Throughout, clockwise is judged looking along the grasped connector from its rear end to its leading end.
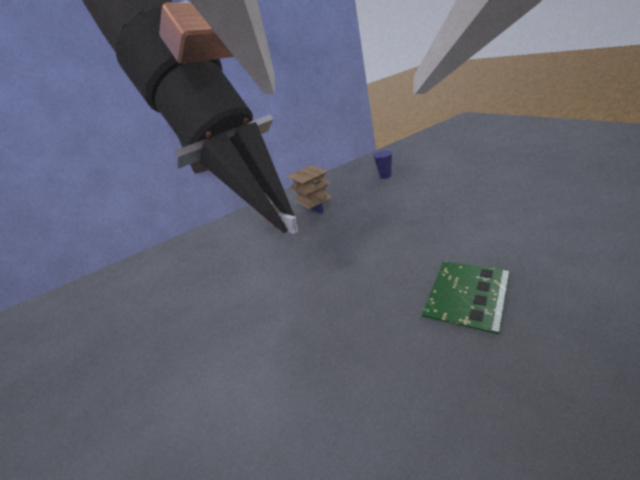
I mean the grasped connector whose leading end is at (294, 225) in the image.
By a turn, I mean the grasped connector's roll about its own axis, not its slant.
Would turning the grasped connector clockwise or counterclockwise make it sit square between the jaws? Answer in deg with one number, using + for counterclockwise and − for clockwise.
-11

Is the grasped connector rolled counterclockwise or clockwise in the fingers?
Counterclockwise
